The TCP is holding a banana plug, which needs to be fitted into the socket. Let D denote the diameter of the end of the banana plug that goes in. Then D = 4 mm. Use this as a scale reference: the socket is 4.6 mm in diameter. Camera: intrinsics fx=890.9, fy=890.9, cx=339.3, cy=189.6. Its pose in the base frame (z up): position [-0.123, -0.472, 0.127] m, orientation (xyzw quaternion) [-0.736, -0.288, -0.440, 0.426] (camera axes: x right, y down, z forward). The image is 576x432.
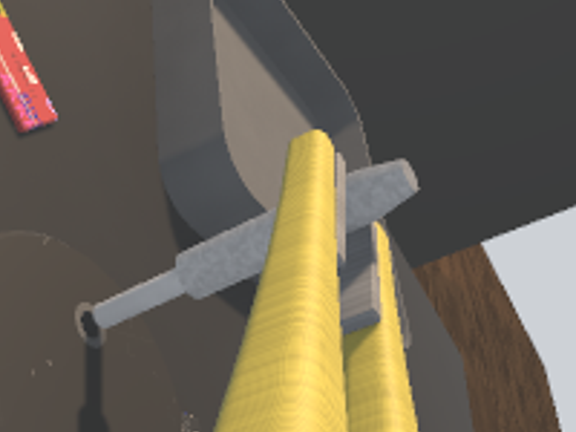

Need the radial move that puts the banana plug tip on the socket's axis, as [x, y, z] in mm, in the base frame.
[-0.1, -1.3, 0.0]
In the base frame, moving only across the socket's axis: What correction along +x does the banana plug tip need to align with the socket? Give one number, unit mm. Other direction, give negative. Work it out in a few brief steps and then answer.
Move down in the image ≈ 0.5 mm, along [0.90, -0.44, 0.00]
Move farther from the camera ≈ -1.2 mm, along [0.44, 0.90, 0.00]
x: 0.5 × 0.9 + -1.2 × 0.44 = -0.1 mm
Final answer: -0.1
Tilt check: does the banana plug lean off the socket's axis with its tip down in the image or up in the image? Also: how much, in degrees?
2 degrees down
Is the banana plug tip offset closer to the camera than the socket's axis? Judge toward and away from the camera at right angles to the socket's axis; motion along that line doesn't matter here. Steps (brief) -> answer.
Tip at [99, 317], socket at [90, 324]
Gap along the axis ≈ 1.1 mm
Pushed straight in, it lands at [93, 320]
Its miss has a component of 4.4 px farther from the camera
Scale that way ≈ 3.55 px/mm
Offset = 4.4 / 3.55 = 1.2 mm
Final answer: no
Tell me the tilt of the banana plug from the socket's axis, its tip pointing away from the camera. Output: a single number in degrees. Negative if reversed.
+5
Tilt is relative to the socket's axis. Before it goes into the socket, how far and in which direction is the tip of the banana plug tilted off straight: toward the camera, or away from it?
5° away from the camera
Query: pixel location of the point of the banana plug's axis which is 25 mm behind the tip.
[229, 257]
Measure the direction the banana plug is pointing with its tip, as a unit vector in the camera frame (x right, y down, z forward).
[-0.86, 0.40, 0.33]
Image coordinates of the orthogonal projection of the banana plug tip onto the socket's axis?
[96, 322]
